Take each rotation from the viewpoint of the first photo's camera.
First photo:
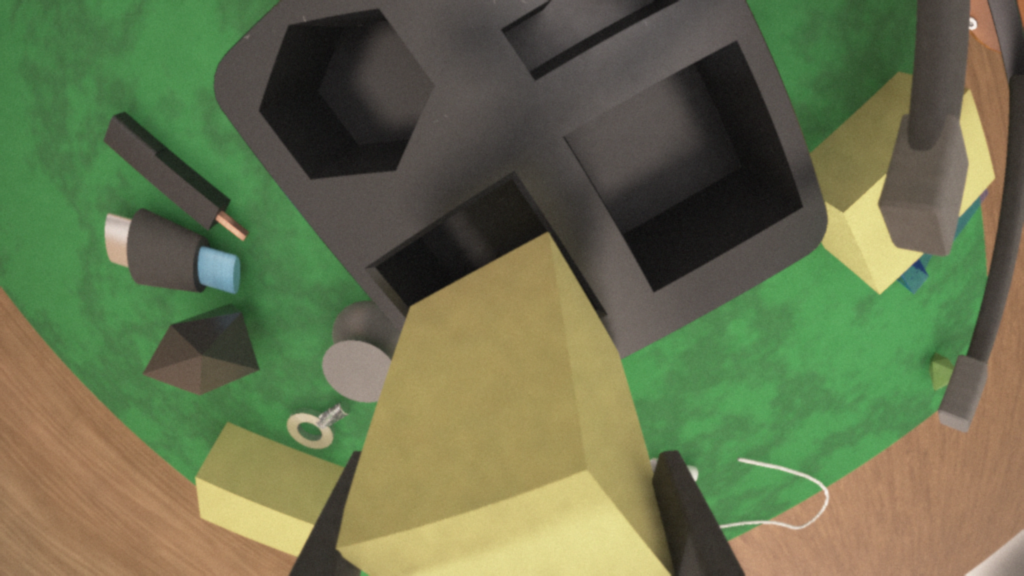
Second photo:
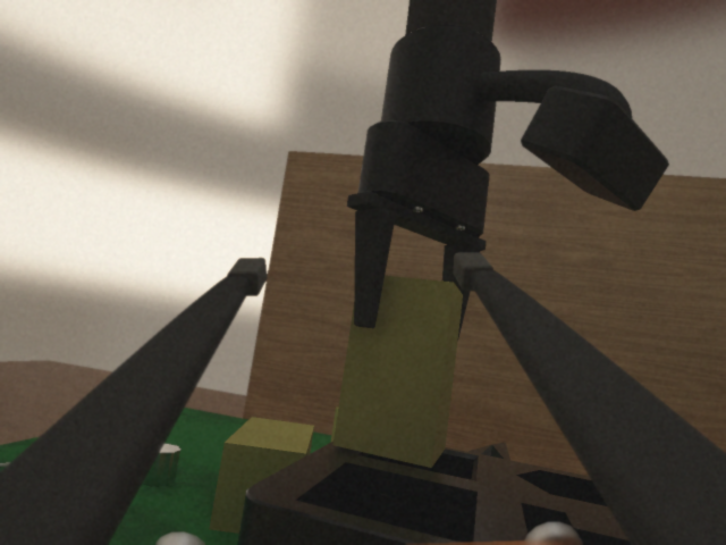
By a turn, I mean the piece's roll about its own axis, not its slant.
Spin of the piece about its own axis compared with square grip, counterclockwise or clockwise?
counterclockwise
